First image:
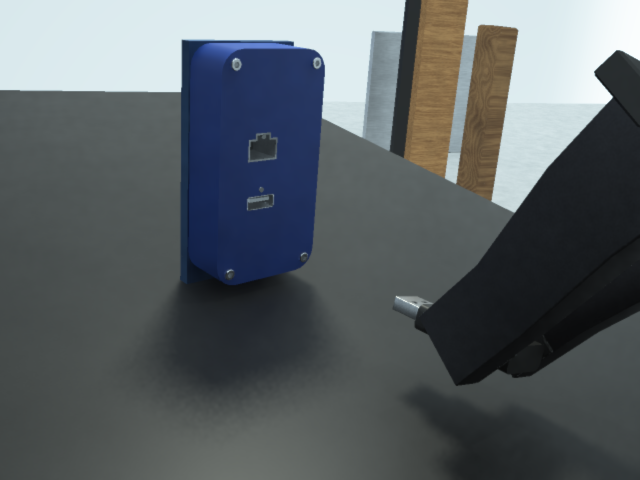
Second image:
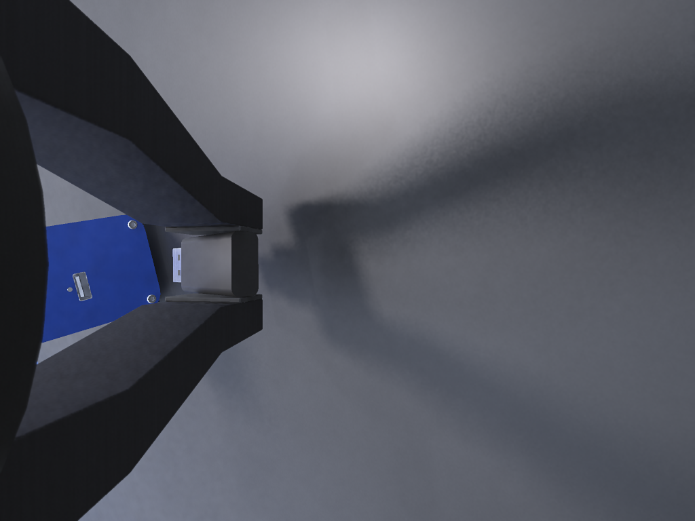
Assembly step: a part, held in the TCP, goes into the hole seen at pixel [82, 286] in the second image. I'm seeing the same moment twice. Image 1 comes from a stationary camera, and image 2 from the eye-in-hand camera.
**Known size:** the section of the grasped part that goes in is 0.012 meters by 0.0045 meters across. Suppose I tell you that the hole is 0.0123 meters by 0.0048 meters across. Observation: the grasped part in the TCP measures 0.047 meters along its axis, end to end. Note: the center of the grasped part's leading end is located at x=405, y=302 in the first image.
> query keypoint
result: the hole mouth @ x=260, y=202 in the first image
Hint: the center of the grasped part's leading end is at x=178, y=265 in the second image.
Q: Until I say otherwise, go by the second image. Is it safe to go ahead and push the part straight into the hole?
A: Not yet. Turn the part 14° anticlockwise, as seen from its tail end. Move the part 13.9 mm to the left and 9.6 mm toward the bottom of the picture. Then push it straight in.
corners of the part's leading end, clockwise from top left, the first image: x=395, y=296, x=417, y=296, x=414, y=308, x=391, y=309
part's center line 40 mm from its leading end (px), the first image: x=505, y=349
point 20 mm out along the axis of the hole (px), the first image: x=291, y=215
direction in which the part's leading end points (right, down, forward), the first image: [-0.64, -0.29, 0.71]
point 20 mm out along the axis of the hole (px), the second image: x=94, y=287
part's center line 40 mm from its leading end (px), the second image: x=232, y=264
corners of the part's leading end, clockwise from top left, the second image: x=172, y=248, x=185, y=248, x=185, y=281, x=172, y=282
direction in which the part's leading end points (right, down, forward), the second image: [-0.68, 0.01, 0.73]
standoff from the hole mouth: 75.3 mm
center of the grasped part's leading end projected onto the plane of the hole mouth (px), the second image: x=115, y=265
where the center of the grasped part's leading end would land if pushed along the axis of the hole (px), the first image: x=270, y=237
